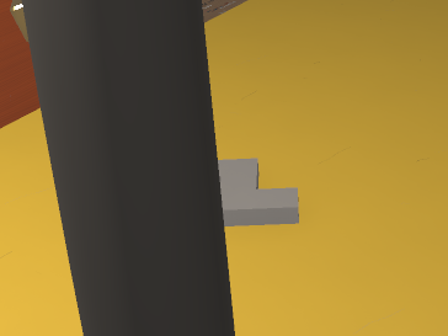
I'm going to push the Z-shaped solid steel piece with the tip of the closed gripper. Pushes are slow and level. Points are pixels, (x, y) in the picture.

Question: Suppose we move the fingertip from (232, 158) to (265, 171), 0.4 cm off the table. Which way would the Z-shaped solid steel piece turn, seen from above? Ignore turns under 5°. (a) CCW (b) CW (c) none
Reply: b
